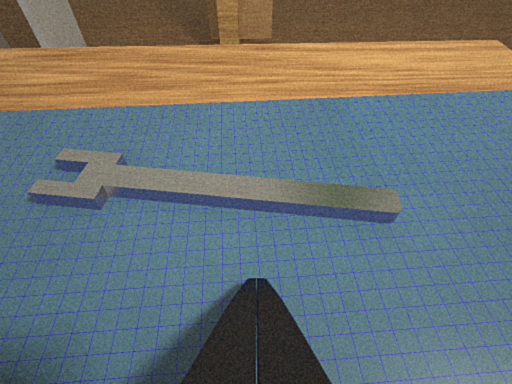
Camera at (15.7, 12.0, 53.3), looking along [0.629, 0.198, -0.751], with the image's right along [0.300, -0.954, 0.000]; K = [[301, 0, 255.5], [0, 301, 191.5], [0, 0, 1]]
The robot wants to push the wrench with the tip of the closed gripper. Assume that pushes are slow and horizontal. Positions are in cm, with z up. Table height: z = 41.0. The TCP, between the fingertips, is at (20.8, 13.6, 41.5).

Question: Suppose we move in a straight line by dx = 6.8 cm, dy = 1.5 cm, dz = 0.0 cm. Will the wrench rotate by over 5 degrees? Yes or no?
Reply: Yes
